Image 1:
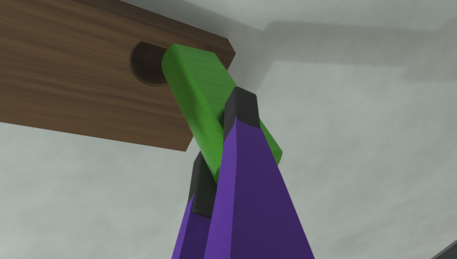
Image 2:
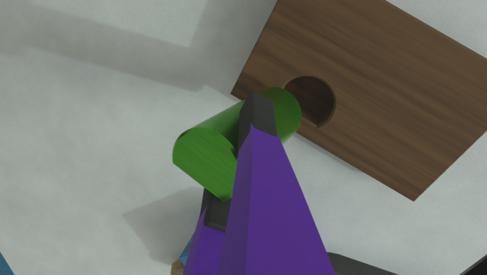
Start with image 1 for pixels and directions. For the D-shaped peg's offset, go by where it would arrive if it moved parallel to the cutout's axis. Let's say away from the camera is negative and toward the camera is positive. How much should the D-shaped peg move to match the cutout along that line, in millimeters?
-1.9 mm
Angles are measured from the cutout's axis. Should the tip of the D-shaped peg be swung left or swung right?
It should be swung right.
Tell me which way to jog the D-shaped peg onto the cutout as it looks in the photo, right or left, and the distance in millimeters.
Left, 12.1 millimeters
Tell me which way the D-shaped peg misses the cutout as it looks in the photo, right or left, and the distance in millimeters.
Right, 12.1 millimeters
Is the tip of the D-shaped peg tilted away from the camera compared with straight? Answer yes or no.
no
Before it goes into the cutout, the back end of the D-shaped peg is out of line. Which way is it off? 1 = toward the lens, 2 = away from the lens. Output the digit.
2
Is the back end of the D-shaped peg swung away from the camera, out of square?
Yes
